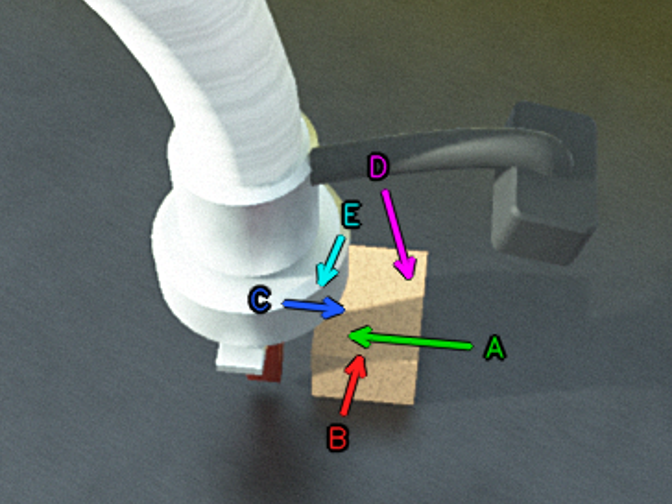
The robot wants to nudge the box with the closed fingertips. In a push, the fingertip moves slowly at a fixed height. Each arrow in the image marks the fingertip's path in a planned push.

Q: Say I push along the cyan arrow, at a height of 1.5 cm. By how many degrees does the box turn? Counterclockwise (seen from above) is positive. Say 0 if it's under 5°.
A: 13
